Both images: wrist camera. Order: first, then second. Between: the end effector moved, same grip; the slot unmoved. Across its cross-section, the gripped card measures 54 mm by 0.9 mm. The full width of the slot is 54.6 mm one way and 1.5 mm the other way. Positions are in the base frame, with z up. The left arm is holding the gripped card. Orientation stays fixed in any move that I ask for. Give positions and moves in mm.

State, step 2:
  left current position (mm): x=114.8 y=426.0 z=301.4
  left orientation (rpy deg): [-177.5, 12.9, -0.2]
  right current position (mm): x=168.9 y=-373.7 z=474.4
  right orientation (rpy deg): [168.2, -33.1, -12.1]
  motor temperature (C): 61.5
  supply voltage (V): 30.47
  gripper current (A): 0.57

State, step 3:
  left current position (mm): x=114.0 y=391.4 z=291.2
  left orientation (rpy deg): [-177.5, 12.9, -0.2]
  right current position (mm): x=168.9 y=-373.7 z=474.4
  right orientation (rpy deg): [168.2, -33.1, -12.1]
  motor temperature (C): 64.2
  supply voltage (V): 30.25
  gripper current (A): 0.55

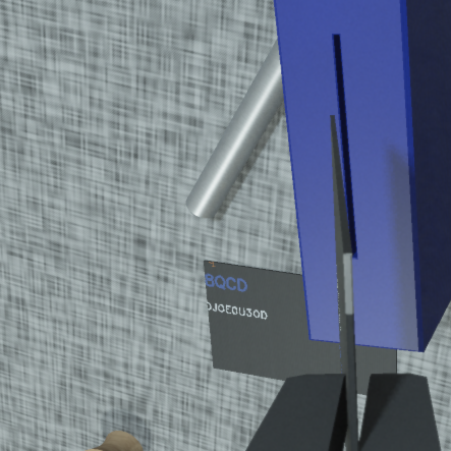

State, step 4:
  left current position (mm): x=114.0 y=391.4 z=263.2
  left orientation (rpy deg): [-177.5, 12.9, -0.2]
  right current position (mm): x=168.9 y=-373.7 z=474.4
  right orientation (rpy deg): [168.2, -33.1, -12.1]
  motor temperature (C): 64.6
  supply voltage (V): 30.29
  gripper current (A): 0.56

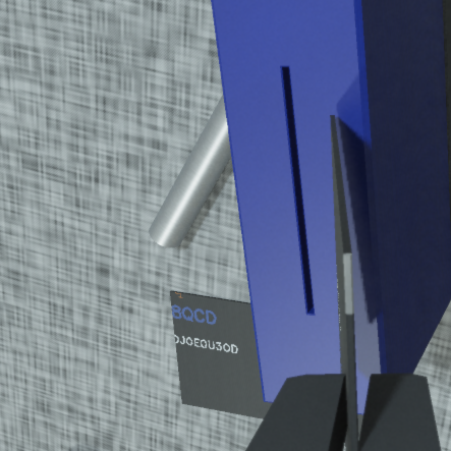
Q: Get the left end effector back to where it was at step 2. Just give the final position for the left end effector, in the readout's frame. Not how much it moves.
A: x=114.8 y=426.0 z=301.4
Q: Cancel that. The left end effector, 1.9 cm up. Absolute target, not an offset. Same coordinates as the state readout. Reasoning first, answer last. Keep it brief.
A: Now at x=114.0 y=391.4 z=263.2
Move by x=0.0 y=0.0 z=19.0
x: 114.0 + 0.0 = 114.0
y: 391.4 + 0.0 = 391.4
z: 263.2 + 19.0 = 282.2
Answer: x=114.0 y=391.4 z=282.2
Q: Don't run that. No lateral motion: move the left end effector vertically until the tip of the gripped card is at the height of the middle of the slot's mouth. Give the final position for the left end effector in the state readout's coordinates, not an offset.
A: x=114.0 y=391.4 z=258.1
